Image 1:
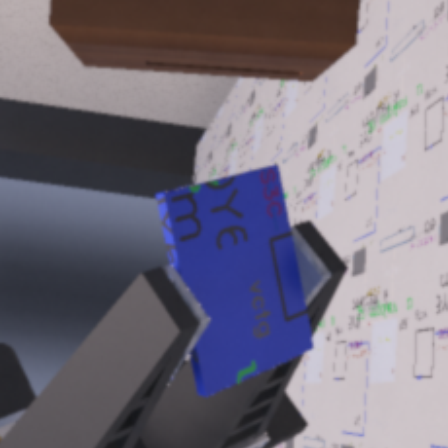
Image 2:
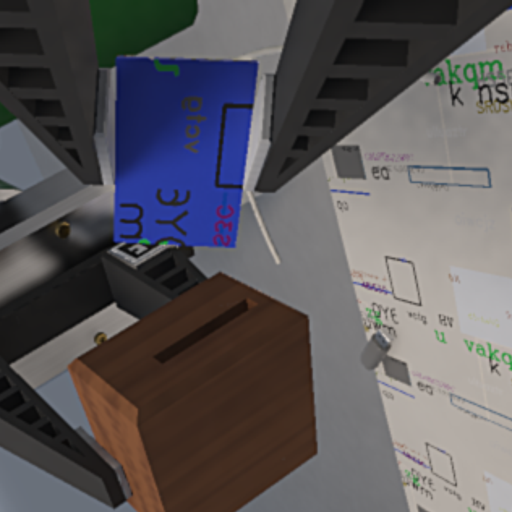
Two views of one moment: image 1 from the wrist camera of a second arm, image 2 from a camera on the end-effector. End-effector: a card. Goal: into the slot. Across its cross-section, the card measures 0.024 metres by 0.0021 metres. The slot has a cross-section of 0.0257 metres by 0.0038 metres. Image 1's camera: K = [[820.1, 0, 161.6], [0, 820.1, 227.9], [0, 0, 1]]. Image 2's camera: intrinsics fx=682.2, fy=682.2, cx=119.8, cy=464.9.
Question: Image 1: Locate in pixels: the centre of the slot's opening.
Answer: (223, 68)
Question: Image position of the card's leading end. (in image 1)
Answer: (219, 178)
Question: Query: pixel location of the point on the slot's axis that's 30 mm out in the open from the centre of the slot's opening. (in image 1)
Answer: (210, 249)
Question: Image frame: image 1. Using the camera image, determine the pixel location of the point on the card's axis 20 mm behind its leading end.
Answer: (244, 300)
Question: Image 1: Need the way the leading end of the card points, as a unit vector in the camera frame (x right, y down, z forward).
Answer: [-0.20, -0.97, -0.10]
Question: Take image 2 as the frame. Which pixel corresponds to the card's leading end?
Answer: (174, 243)
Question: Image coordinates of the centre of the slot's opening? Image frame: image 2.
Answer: (205, 330)
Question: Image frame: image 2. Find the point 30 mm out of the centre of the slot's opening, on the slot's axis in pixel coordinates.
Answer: (179, 195)
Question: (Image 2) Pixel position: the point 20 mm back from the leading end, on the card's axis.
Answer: (181, 135)
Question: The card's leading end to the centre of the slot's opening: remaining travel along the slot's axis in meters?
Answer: 0.018 m
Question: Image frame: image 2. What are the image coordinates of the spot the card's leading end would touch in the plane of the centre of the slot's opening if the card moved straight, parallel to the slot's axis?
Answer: (190, 318)
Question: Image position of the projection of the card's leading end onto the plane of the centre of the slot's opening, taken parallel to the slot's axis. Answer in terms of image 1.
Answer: (228, 63)
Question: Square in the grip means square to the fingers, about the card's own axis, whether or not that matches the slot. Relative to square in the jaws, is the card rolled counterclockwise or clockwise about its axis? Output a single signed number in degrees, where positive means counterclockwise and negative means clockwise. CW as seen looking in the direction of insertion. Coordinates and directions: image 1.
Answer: 0
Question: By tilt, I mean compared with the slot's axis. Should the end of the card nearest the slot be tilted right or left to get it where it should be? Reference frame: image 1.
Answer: right
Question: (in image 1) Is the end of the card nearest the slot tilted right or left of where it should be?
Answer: left
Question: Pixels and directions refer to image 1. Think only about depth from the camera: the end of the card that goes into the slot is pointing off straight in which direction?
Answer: Toward the camera
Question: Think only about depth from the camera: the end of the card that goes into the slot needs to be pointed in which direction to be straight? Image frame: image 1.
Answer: Away from the camera
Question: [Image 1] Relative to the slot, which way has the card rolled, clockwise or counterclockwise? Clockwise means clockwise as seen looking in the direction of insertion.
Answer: Clockwise
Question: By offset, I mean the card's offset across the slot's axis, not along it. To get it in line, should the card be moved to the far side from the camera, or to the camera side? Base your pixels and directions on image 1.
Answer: To the far side from the camera, 6 mm.
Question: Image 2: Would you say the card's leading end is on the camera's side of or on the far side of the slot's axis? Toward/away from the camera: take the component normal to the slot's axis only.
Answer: Far side
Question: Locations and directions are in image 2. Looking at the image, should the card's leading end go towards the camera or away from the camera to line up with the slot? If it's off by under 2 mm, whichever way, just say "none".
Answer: Towards
